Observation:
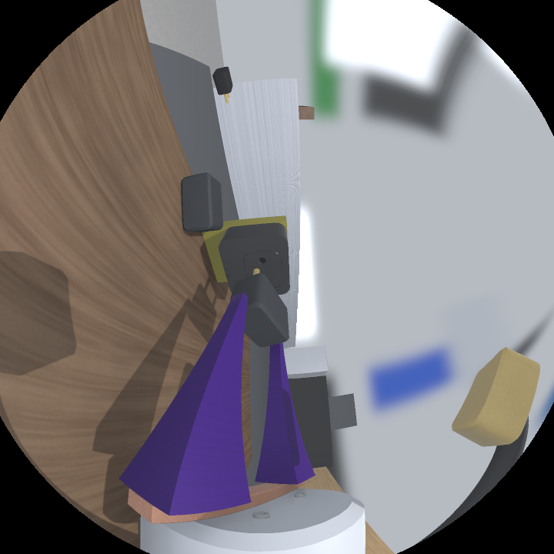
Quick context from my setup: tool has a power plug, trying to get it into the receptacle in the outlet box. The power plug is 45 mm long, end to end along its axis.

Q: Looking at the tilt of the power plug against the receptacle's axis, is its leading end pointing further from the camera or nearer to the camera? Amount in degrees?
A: 0°

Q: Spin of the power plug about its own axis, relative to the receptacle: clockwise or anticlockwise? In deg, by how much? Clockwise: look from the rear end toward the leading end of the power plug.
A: anticlockwise, 21°

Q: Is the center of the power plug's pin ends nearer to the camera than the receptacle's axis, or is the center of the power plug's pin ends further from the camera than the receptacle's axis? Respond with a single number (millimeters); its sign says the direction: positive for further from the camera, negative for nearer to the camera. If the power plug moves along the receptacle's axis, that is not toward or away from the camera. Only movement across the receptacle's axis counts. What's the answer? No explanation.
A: 0.0
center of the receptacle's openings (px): (263, 271)
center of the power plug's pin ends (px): (263, 279)
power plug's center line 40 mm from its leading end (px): (260, 323)
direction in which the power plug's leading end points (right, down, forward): [0.00, -0.60, 0.80]
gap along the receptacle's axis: 10.6 mm
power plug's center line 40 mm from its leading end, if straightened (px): (260, 323)
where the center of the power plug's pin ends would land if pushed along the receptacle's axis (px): (263, 270)
